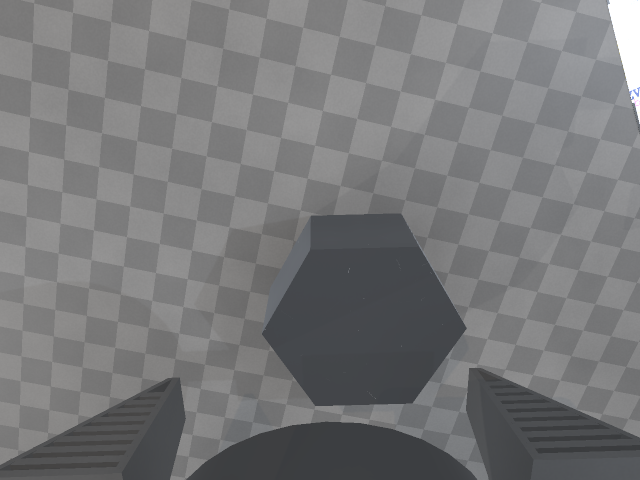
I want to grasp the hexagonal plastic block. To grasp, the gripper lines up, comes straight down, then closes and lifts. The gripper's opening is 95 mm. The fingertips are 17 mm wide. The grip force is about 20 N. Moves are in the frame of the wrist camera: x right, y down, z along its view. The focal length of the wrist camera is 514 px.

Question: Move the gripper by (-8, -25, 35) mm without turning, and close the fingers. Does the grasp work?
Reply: No.

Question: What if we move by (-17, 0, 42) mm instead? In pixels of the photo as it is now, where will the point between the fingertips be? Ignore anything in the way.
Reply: (283, 363)

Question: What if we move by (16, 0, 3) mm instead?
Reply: (372, 390)

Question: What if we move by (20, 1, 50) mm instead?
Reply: (369, 360)

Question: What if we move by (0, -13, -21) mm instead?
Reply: (325, 369)

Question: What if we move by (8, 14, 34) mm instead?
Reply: (343, 403)

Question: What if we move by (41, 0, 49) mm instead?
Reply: (419, 359)

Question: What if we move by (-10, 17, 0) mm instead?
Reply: (294, 443)
